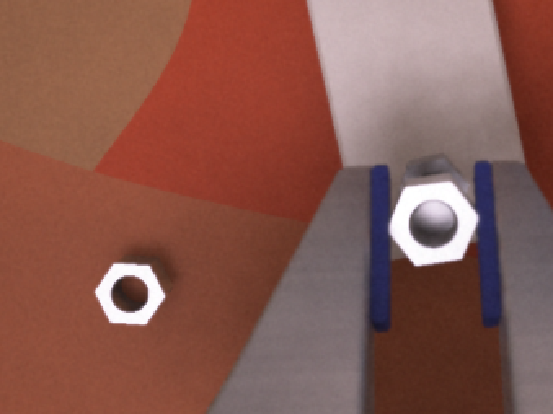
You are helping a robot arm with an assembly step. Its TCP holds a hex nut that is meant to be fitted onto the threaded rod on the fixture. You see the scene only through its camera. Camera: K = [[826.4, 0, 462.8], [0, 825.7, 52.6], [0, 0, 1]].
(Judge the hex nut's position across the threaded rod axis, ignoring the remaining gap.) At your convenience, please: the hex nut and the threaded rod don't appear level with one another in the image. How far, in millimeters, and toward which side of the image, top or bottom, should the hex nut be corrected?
Toward the bottom, 1.7 mm
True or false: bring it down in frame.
True
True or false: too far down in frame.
False
